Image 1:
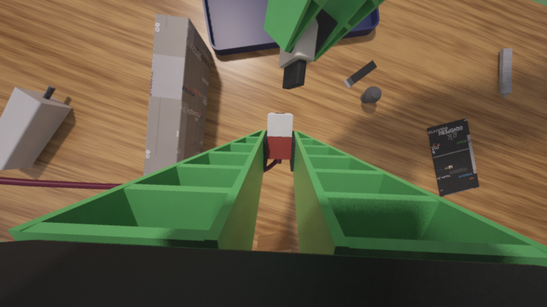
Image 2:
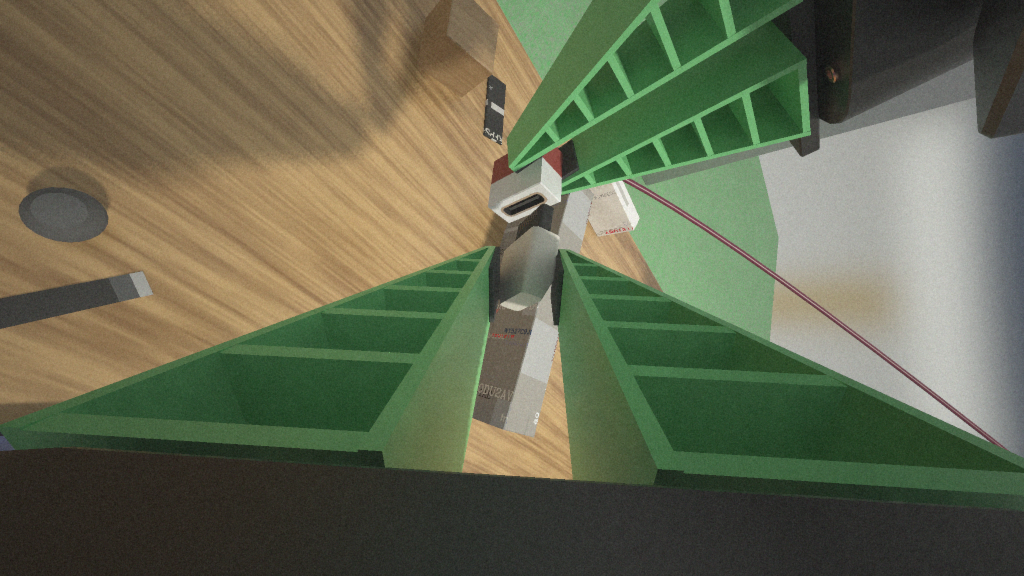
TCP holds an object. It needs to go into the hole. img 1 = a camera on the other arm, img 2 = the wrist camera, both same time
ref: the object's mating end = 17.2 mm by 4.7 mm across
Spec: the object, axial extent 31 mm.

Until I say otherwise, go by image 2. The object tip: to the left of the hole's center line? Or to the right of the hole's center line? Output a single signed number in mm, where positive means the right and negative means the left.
4.6
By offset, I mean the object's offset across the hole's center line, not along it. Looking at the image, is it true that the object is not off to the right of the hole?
No
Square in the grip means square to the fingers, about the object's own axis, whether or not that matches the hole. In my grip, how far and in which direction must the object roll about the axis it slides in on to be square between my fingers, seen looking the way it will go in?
29° counterclockwise
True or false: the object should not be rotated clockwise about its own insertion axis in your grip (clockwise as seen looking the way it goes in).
True
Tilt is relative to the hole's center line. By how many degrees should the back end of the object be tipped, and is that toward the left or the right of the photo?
5°, toward the right.
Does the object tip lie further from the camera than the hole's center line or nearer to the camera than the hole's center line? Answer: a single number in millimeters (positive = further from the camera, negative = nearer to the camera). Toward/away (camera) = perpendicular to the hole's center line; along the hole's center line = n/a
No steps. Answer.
-11.1
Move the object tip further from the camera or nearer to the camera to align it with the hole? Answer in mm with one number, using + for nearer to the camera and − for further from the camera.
-11.1
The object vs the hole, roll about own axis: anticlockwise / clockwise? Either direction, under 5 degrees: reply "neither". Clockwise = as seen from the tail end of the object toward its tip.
anticlockwise
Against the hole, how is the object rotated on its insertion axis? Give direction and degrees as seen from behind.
Anticlockwise 22°
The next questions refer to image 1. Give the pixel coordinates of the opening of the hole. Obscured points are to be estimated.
(280, 113)
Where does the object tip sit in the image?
(292, 87)
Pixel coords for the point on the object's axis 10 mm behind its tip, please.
(294, 65)
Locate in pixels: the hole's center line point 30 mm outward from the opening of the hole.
(282, 56)
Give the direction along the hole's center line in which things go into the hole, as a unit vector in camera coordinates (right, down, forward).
[-0.03, 0.97, 0.24]
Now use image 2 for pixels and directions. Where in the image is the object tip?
(535, 217)
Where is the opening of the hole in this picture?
(523, 205)
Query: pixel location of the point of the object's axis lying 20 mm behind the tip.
(525, 270)
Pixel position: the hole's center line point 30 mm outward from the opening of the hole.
(517, 275)
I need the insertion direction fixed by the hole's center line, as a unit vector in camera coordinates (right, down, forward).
[0.09, -0.91, 0.40]
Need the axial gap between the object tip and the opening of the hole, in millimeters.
13.2
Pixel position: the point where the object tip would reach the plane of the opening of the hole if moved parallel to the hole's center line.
(537, 186)
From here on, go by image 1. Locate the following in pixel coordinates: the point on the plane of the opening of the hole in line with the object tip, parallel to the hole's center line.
(291, 114)
